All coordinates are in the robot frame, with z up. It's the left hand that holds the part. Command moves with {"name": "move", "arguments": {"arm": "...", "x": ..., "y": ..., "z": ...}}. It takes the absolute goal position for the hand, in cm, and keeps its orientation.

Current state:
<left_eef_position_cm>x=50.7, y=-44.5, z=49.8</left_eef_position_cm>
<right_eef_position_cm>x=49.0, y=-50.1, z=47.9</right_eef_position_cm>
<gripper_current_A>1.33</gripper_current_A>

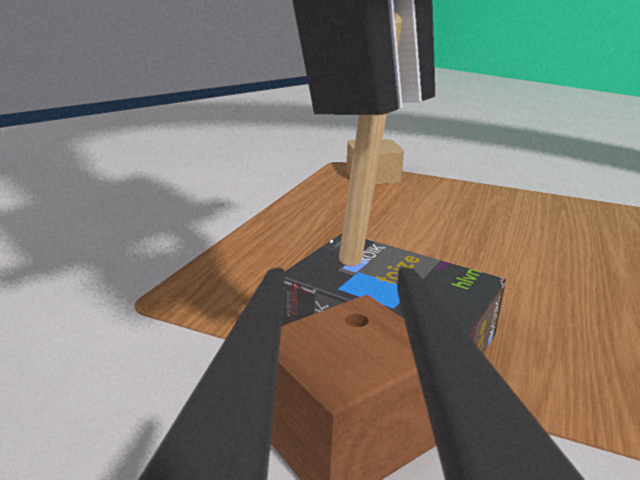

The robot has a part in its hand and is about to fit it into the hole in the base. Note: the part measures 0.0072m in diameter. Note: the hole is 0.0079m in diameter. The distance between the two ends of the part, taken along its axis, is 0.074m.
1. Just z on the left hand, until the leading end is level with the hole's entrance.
{"name": "move", "arguments": {"arm": "left", "x": 50.7, "y": -44.5, "z": 47.6}}
